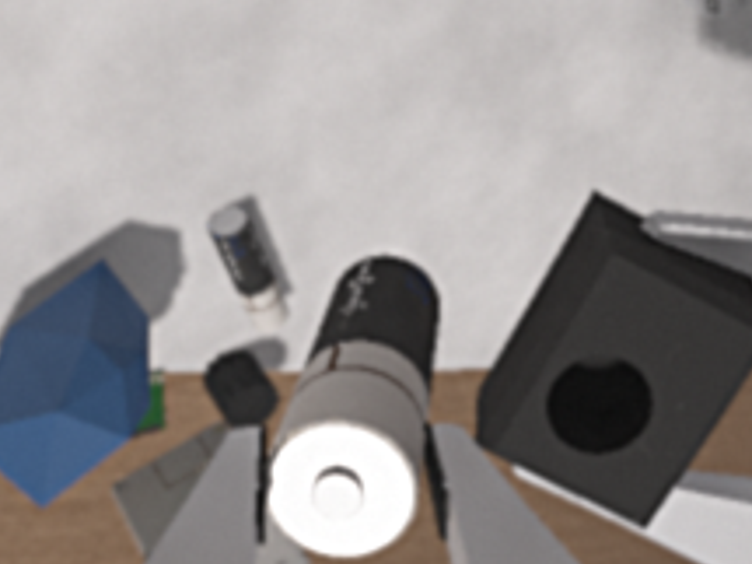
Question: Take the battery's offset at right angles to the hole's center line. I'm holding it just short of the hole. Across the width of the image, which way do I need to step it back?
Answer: To the right.

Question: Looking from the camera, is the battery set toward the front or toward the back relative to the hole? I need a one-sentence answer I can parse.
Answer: It is set toward the front.

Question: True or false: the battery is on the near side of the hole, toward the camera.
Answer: True
